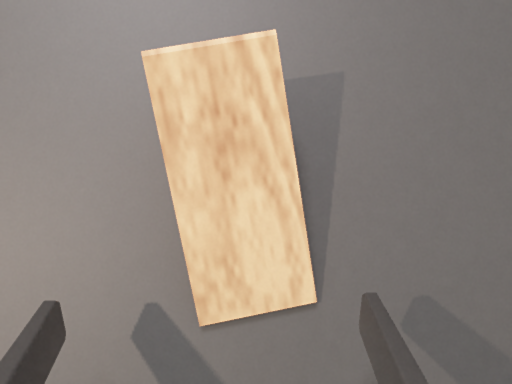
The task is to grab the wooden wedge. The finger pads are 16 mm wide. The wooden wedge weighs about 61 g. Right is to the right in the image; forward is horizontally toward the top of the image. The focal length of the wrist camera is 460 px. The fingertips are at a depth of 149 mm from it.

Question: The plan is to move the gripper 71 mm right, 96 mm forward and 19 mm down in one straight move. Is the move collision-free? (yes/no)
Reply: no

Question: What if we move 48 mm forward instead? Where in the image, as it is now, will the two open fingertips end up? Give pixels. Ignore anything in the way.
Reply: (74, 172) and (354, 168)
